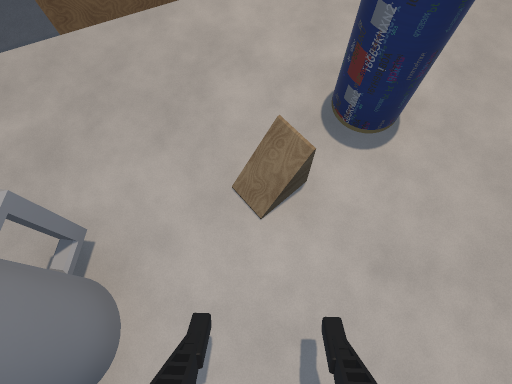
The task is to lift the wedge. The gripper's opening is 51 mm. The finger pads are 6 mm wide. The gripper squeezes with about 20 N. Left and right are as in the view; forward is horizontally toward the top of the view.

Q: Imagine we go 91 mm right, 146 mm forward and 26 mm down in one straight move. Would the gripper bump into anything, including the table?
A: Yes.
